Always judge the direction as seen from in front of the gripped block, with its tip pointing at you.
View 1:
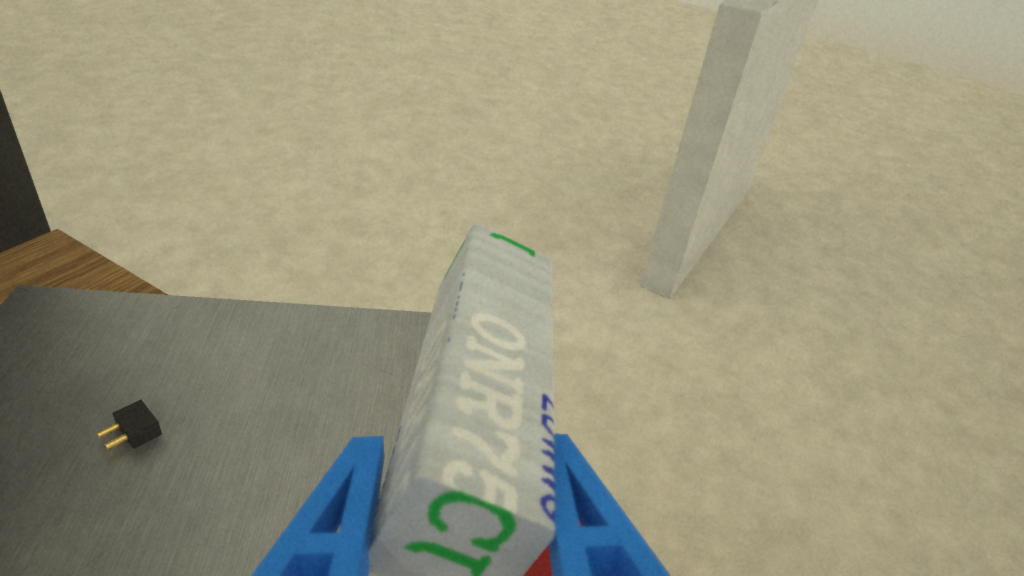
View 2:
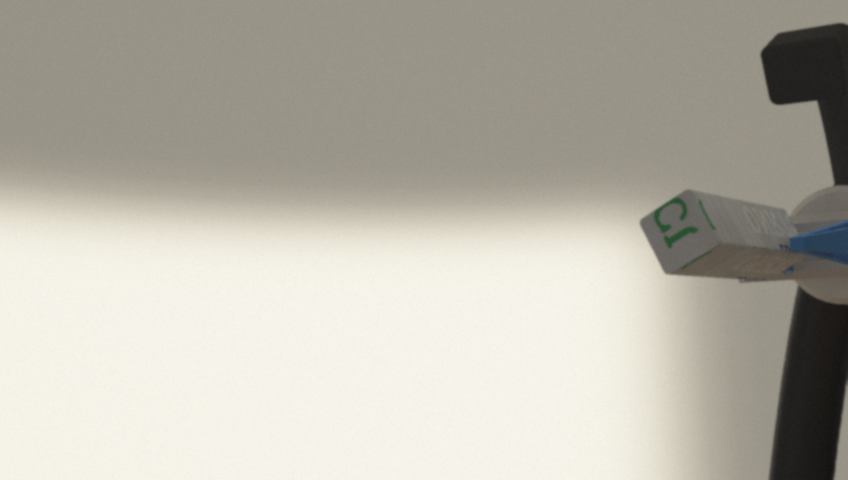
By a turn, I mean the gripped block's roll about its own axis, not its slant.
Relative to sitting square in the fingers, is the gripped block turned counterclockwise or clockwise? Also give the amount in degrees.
25.4° counterclockwise
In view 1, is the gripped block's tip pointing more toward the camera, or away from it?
Away
